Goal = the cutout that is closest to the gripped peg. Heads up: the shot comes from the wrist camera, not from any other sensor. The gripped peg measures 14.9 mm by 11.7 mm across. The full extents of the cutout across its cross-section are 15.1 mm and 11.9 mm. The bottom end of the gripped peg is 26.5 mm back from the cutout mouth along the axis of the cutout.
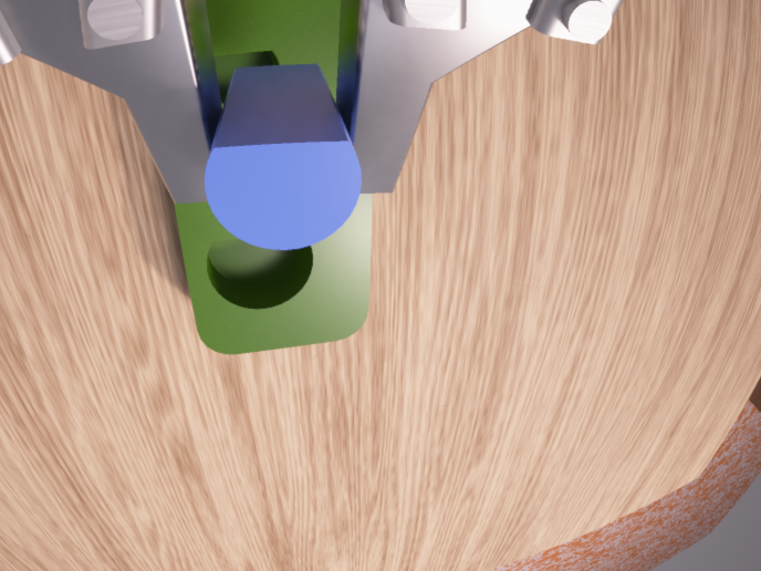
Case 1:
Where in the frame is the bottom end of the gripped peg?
[278, 91]

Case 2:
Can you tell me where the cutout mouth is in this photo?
[243, 73]

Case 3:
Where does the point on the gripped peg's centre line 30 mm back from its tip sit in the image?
[282, 170]

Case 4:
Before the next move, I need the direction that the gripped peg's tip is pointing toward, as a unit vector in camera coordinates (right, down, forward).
[-0.02, -0.65, 0.76]

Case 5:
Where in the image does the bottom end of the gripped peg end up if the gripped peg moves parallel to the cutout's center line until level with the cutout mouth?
[261, 75]

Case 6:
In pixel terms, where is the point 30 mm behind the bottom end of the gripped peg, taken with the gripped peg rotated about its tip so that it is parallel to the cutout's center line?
[317, 131]

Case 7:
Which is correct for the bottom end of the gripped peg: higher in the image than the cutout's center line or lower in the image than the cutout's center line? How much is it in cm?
lower, 0.05 cm

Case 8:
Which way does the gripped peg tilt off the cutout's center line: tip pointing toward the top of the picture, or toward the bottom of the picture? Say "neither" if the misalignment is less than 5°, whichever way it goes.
up

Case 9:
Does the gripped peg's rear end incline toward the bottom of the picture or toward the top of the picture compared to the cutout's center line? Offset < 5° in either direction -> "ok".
down

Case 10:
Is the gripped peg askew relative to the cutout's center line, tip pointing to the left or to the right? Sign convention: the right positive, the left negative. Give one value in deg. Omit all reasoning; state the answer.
6
